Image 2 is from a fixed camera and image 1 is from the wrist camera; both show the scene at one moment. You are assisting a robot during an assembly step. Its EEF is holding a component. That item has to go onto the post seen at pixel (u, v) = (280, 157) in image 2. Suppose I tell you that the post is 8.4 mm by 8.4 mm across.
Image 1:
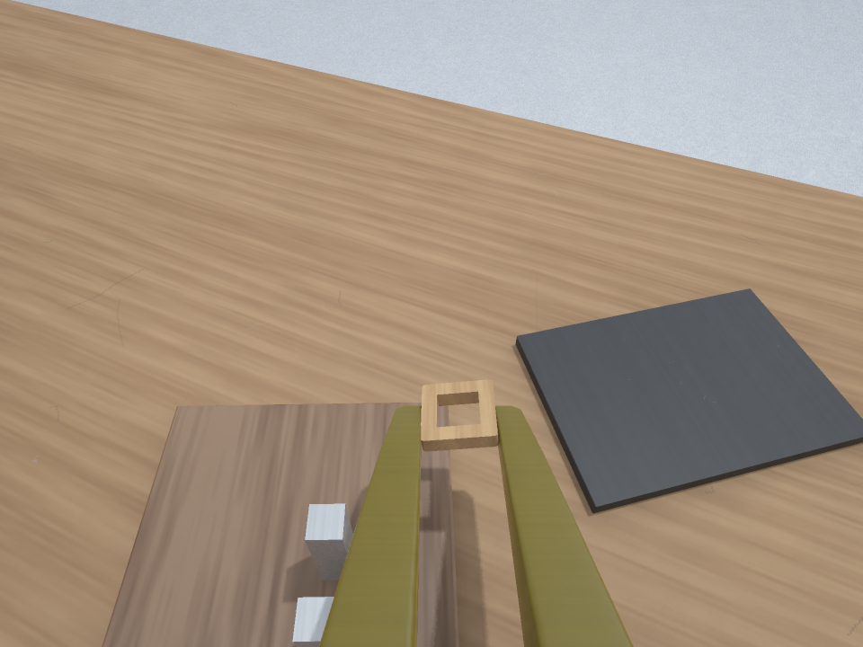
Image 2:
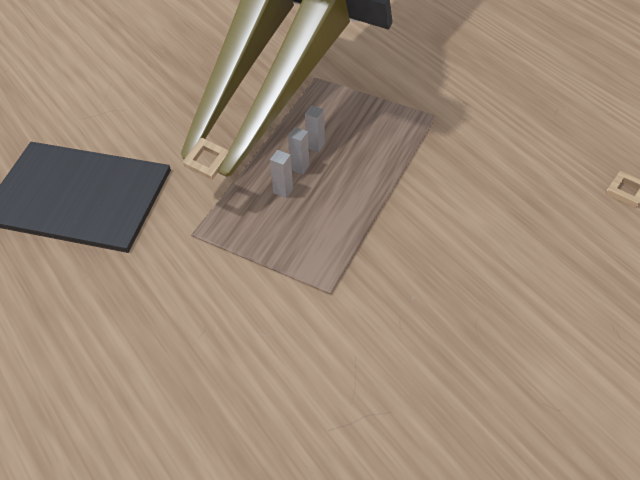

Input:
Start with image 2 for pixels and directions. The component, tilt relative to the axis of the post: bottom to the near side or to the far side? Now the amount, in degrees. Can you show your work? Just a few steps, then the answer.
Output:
Bottom at (207, 161)
10 mm back along its center line: (204, 150)
If it were straight, that would be at (204, 147)
The difference has a component of 2.7 px to the near side
At about 1.33 px/mm, that's 2.7 / 1.33 = 2.0 mm
Its tail end leans asin(2.0 / 10) = 12° that way, so its bottom points to the far side
Answer: 12 deg to the far side
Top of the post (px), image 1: (325, 521)
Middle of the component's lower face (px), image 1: (459, 420)
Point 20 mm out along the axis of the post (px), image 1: (312, 482)
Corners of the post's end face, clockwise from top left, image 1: (309, 504), (345, 503), (342, 539), (304, 540)
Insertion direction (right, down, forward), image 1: [0.00, 0.66, 0.75]
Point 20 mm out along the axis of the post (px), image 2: (277, 130)
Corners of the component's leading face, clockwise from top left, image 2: (202, 141), (230, 155), (212, 180), (183, 166)
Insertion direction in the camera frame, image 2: [0.02, 0.61, 0.79]
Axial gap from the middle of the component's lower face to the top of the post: 4.4 mm
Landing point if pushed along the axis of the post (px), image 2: (208, 166)
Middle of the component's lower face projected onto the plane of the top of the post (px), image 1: (459, 429)
